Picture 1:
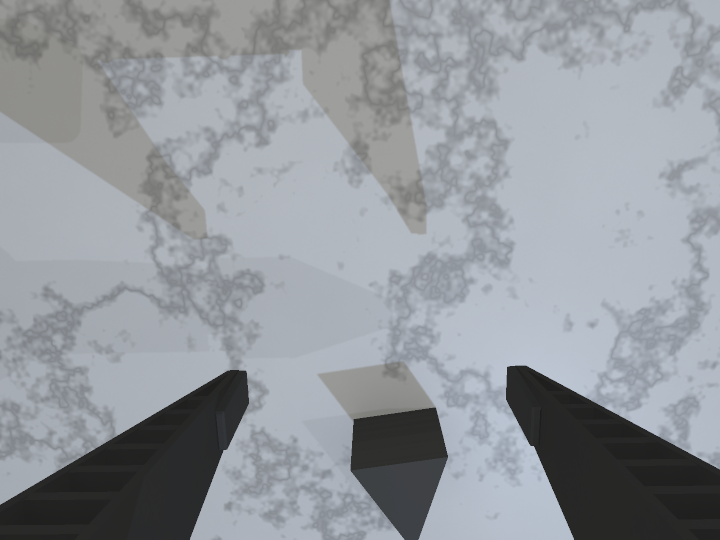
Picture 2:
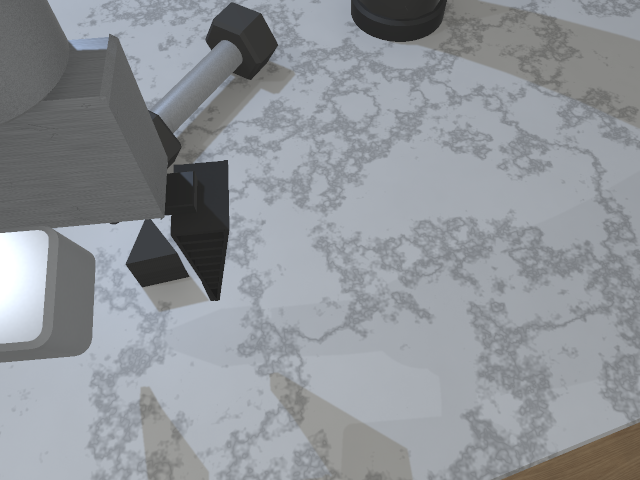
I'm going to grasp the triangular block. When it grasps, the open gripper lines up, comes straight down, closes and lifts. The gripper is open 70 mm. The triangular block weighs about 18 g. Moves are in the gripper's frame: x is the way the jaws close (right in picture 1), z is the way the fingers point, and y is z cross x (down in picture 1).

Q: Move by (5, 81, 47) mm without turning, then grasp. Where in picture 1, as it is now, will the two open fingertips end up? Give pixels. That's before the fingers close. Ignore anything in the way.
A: (303, 522) and (482, 521)

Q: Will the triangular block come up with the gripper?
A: No.

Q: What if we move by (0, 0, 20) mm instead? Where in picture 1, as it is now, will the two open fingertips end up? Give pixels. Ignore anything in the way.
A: (262, 358) and (490, 354)

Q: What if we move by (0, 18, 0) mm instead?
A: (253, 446) and (503, 443)
